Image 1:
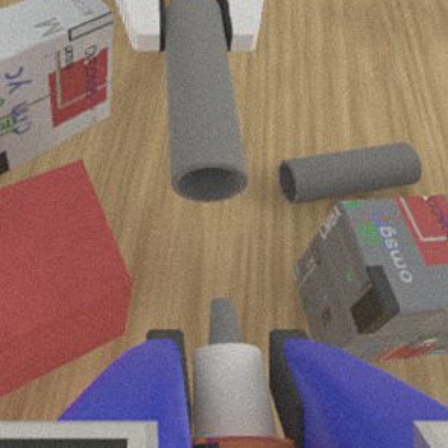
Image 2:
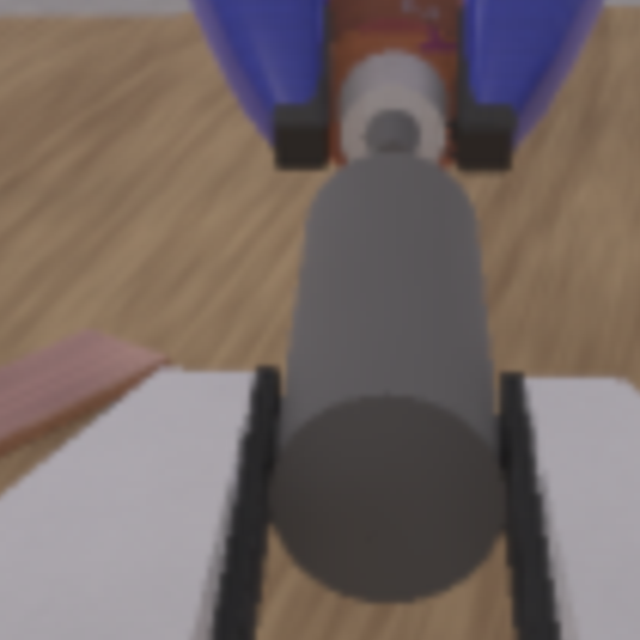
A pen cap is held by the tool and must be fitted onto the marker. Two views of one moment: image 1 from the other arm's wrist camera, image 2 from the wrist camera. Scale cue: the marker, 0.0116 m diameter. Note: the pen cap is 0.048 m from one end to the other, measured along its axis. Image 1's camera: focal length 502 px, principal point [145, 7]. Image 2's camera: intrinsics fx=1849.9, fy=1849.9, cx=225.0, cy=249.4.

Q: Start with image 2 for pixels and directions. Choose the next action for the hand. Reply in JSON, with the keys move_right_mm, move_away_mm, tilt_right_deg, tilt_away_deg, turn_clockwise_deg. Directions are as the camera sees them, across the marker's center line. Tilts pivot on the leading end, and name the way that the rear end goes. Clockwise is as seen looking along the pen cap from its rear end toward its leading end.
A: {"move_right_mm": 0.0, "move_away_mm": 0.0, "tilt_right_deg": 0, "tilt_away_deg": 0, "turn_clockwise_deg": 0}
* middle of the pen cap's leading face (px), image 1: [209, 184]
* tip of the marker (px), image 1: [221, 301]
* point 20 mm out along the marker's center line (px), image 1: [209, 186]
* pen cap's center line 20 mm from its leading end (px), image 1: [201, 100]
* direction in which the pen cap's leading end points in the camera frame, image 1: [0.00, 0.67, -0.74]
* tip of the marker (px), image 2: [392, 158]
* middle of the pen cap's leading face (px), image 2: [391, 232]
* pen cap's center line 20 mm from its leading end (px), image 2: [389, 323]
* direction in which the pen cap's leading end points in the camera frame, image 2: [0.09, -0.36, 0.93]
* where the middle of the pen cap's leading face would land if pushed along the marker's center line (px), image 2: [392, 158]
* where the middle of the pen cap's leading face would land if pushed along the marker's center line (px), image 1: [221, 301]
